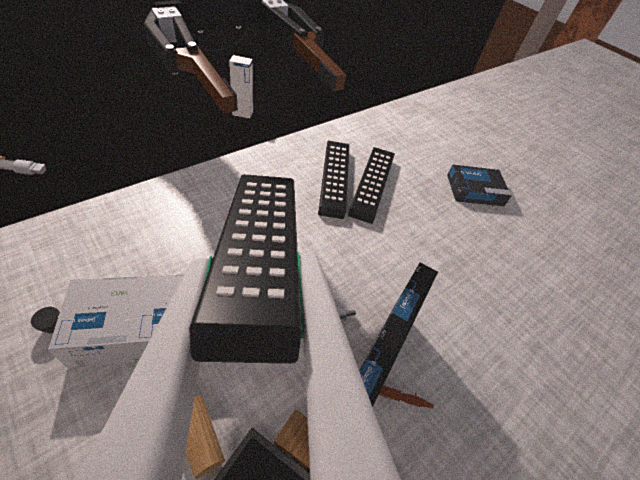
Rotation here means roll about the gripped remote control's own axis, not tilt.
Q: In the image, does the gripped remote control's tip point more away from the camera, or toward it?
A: away
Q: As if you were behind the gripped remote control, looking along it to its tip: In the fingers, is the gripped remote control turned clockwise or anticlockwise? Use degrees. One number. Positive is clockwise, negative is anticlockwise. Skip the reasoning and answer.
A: 7
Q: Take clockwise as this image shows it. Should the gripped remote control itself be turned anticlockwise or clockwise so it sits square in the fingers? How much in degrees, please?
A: anticlockwise, 7°
